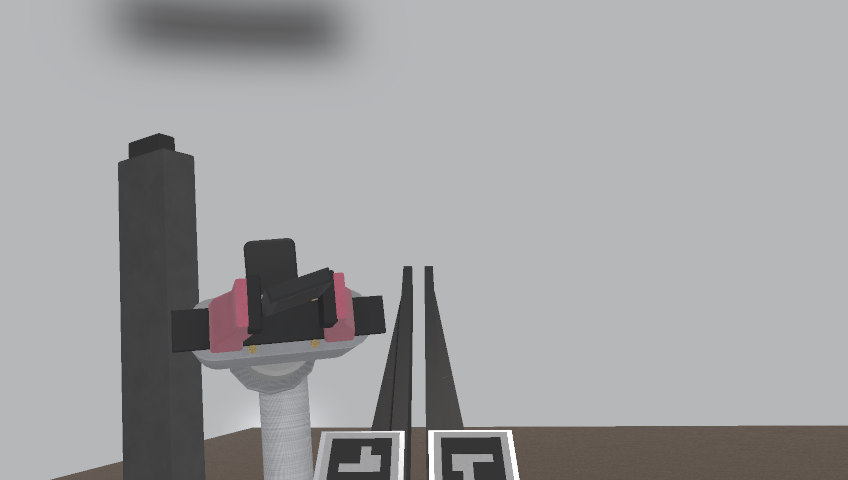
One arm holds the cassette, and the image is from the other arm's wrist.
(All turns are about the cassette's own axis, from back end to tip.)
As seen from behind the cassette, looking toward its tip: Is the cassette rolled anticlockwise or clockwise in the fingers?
clockwise

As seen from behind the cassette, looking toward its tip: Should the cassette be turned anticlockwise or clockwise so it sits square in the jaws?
anticlockwise

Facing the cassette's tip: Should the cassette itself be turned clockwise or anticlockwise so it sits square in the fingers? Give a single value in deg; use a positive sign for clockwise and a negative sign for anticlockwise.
+16
